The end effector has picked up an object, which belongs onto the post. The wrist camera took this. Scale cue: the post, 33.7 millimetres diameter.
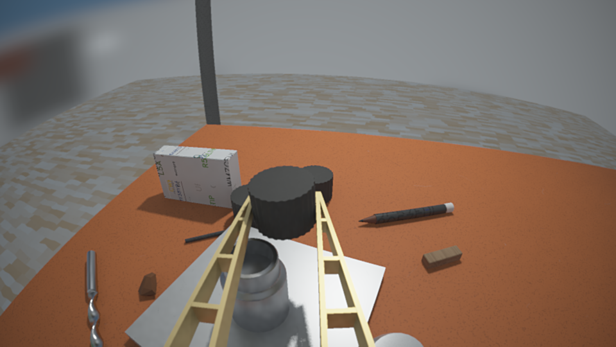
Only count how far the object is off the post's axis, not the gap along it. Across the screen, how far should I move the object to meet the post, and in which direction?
24.5 mm to the left

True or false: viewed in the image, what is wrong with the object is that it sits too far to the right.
True

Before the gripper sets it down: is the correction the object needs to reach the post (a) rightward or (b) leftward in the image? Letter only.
b

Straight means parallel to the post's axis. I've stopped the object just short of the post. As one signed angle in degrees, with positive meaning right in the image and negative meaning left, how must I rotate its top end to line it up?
3°

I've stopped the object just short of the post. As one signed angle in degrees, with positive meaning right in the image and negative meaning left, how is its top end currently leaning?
-3°

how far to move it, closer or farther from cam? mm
closer, 25.6 mm

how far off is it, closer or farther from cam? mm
farther, 25.6 mm

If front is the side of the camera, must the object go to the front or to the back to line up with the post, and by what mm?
To the front, 25.6 mm.
